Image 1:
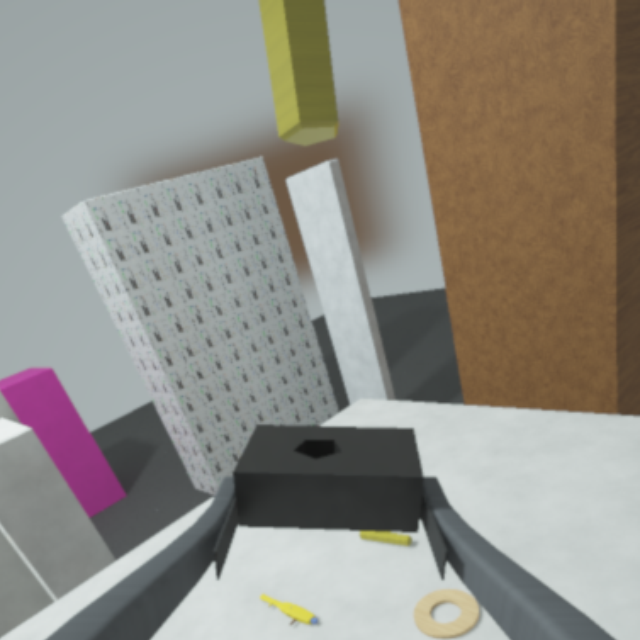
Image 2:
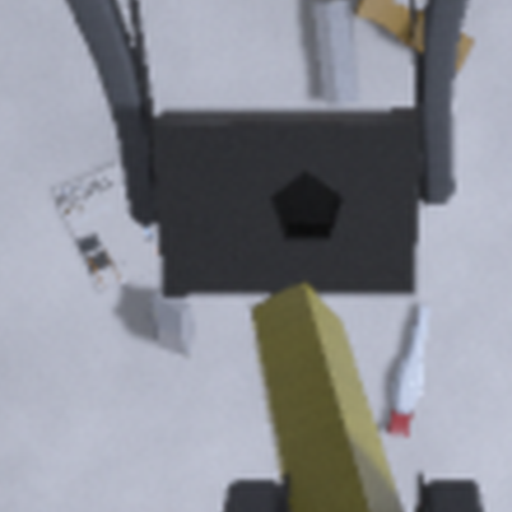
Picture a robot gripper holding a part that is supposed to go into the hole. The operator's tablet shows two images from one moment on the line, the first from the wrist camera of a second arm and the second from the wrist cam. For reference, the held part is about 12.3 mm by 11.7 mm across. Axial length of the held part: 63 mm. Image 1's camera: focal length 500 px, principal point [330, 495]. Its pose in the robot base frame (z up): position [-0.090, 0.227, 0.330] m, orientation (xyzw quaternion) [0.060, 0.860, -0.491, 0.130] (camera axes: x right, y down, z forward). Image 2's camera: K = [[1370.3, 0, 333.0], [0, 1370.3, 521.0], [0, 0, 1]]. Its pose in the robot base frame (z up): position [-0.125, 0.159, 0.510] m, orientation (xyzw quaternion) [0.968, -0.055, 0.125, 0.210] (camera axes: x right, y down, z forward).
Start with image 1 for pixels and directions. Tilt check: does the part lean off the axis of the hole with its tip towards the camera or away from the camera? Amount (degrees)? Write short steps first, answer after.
Tip at [312, 136]
10 mm back along its center line: [304, 73]
If it were straight, that would be at [311, 69]
The difference has a component of 2.1 px away from the camera
At about 1.23 px/mm, that's 2.1 / 1.23 = 1.7 mm
Its rear end leans asin(1.7 / 10) = 10° that way, so its tip points towards the camera
=> towards, 10°
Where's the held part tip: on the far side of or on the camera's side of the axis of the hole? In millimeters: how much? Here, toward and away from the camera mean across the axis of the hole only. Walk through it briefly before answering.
Image 1: tip at [312, 136], hole at [318, 448]
Image 2: tip at [292, 324], hole at [306, 209]
Let g be the gap along the axis, d the offset away from image 1's camera, and s the offset to the right in image 1
s ≈ 0.0 mm
In image 1 it looks 60.5 mm out along the axis: 0.91 g + 0.42 d = 60.5
In image 2 it looks 14.7 mm out along the axis: 0.22 g + 0.95 d + 0.23 s = 14.7
Solving: g = 66.4 mm, d = 0.1 mm
=> far side, 0.1 mm
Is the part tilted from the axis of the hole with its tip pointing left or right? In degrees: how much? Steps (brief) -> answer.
Tip at [312, 136]
10 mm back along its center line: [304, 73]
If it were straight, that would be at [311, 69]
The difference has a component of 7.0 px left
At about 5.37 px/mm, that's 7.0 / 5.37 = 1.3 mm
Its rear end leans asin(1.3 / 10) = 7° that way, so its tip points right
=> right, 7°
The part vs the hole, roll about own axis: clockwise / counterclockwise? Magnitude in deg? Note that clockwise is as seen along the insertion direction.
clockwise, 14°
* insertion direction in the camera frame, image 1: [0.01, 0.86, 0.50]
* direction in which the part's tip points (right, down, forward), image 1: [0.14, 0.93, 0.34]
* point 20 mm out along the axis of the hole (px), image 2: [303, 237]
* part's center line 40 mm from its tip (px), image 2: [335, 493]
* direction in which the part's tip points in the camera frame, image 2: [-0.14, -0.56, 0.81]
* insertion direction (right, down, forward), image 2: [0.01, -0.43, 0.90]
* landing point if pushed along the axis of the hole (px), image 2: [306, 209]
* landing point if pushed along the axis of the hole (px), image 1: [318, 447]
